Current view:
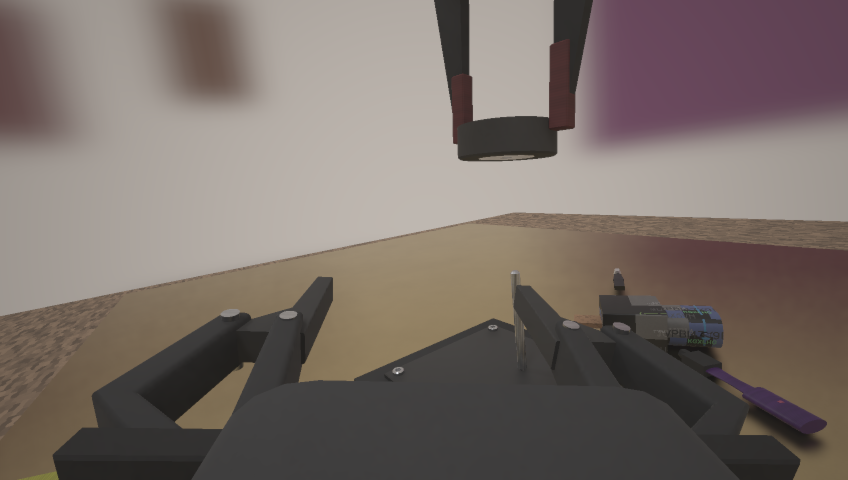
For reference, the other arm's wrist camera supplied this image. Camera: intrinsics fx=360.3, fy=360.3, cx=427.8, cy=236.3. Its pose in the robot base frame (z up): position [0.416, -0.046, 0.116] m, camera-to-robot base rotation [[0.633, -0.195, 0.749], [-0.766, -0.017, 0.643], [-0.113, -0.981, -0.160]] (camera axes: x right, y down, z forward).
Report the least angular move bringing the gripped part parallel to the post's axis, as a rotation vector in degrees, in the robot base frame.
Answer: [-3, -4, 0]
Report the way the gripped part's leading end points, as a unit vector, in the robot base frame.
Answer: [-0.08, 0.04, -1.00]
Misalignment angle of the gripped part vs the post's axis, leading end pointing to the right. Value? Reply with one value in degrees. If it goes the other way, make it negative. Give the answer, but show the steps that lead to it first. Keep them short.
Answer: Leading end at (506, 157)
10 mm back along its center line: (506, 134)
If it were straight, that would be at (504, 134)
The difference has a component of 1.7 px to the right
At about 2.35 px/mm, that's 1.7 / 2.35 = 0.7 mm
Its back end leans asin(0.7 / 10) = 4° that way, so its leading end points to the left
Answer: -4
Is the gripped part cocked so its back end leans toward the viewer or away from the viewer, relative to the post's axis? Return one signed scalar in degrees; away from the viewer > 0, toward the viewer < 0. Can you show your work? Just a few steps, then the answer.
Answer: If it were straight, the gripped part would be seen about 92° from end-on
It's seen about 94° from end-on
Its back end leans 94 - 92 = 2° away from the viewer, so its leading end points toward the viewer
Answer: 2
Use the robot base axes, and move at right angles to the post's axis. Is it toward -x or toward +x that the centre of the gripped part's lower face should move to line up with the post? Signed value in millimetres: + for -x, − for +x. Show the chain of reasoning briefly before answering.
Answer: Move to the right ≈ 0.0 mm, along [0.46, -0.89, 0.00]
Move away from the viewer ≈ 0.0 mm, along [0.89, 0.46, 0.00]
x: 0.0 × 0.46 + 0.0 × 0.89 = 0.0 mm
Answer: 0.0
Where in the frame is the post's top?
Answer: (514, 270)
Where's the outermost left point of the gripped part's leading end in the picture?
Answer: (458, 160)
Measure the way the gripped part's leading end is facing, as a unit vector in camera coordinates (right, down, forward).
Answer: [0.03, 0.99, 0.13]
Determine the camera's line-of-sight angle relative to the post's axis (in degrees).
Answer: 74 degrees
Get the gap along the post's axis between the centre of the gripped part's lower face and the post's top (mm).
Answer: 51.7 mm
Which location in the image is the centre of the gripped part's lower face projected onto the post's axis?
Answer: (506, 157)
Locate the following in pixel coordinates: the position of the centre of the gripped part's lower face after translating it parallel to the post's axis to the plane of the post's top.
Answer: (514, 270)
